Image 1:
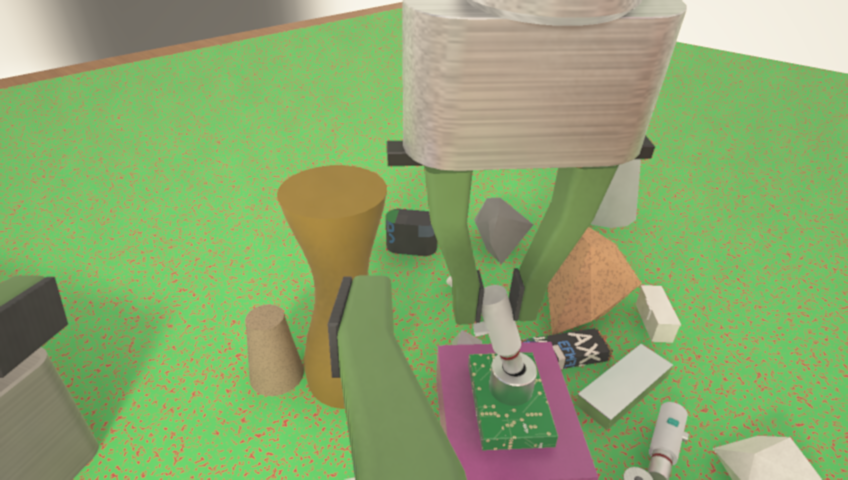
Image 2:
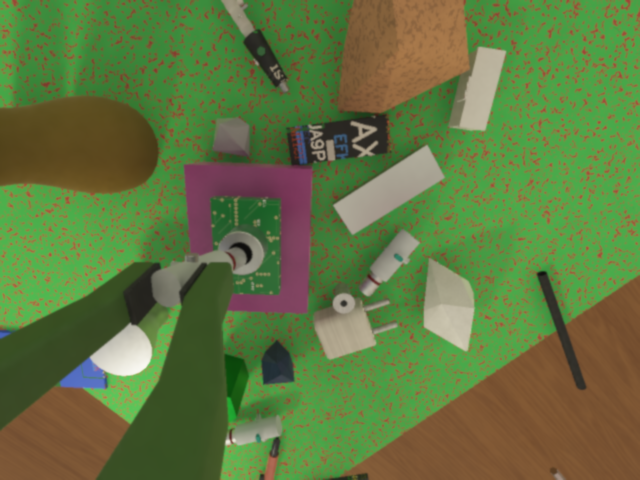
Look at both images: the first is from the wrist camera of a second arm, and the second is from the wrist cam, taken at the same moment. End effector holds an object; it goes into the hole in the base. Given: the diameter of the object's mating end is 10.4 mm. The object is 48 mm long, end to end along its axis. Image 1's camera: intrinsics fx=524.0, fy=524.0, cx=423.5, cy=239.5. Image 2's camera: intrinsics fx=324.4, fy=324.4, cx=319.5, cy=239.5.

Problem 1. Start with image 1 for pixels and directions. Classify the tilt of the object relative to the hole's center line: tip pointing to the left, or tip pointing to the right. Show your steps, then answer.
Tip at [513, 366]
30 mm back along its center line: [500, 323]
If it were straight, that would be at [520, 323]
The difference has a component of 20.1 px to the left
At about 2.11 px/mm, that's 20.1 / 2.11 = 9.5 mm
Its rear end leans asin(9.5 / 30) = 18° that way, so its tip points to the right
Answer: Right

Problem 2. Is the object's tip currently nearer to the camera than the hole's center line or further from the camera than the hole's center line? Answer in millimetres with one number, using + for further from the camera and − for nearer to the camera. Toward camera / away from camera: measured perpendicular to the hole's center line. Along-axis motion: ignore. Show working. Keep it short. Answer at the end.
Image 1: tip at [513, 366], hole at [514, 367]
Image 2: tip at [237, 257], hole at [240, 253]
Let g be the gap along the axis, d the offset away from image 1's camera, and s the offset to the right in image 1
s ≈ -0.5 mm
In image 1 it looks 0.5 mm out along the axis: 0.68 g + 0.74 d = 0.5
In image 2 it looks 2.3 mm out along the axis: 0.39 g - 0.88 d - 0.27 s = 2.3
Solving: g = 2.3 mm, d = -1.4 mm
Answer: -1.4

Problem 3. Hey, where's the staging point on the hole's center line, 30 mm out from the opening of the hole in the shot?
[521, 325]

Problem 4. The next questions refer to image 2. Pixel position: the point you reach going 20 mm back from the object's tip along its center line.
[213, 268]

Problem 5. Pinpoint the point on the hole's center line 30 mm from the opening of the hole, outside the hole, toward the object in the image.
[223, 276]

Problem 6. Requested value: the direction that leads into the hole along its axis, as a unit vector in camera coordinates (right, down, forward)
[0.00, -0.28, 0.96]

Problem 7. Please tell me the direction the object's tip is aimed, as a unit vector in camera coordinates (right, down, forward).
[0.31, -0.18, 0.93]

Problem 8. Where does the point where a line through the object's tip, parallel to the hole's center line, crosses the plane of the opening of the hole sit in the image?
[238, 256]

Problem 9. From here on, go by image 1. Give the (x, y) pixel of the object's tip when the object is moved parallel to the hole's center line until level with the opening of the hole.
[513, 369]
